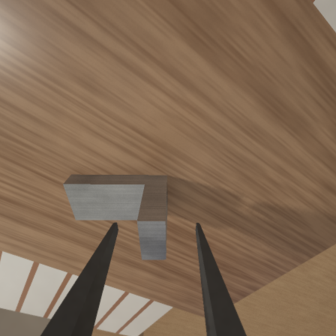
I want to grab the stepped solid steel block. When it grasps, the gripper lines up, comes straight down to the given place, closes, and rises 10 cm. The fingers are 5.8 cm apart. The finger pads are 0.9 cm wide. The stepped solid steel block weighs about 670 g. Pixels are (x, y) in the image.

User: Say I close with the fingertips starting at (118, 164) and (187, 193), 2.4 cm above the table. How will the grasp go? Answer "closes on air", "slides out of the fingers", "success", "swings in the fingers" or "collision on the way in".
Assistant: slides out of the fingers
